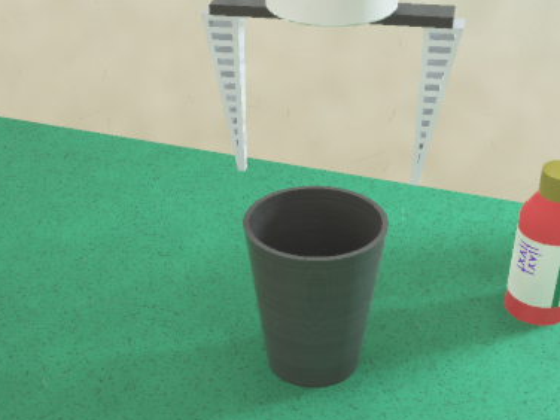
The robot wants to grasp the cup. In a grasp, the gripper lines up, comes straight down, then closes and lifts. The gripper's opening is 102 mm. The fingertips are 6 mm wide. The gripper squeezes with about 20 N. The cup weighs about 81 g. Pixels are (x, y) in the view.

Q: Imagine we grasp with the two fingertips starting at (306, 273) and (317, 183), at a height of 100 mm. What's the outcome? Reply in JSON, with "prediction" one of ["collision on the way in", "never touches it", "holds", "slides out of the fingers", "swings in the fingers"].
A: {"prediction": "holds"}
